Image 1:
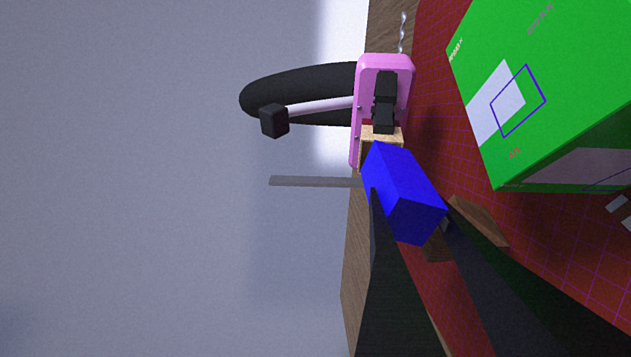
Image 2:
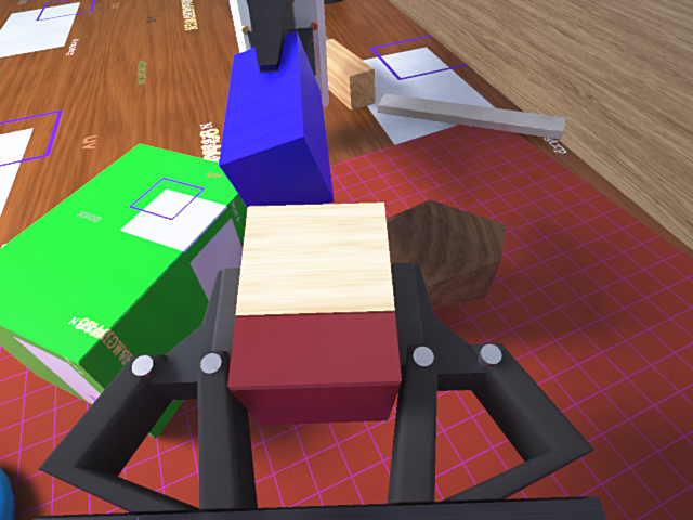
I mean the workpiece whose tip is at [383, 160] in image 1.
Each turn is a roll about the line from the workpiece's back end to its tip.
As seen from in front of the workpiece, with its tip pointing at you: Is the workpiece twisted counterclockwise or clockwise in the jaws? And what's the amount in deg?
16.6° counterclockwise

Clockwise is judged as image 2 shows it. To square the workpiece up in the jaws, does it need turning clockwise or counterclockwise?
Clockwise

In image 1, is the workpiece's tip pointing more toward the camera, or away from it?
Away

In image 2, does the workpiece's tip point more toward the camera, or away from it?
Toward

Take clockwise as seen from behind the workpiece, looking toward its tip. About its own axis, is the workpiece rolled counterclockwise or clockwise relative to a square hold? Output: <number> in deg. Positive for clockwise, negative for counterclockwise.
16.6

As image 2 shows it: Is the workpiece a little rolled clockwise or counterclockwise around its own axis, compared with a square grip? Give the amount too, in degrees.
16.6° counterclockwise
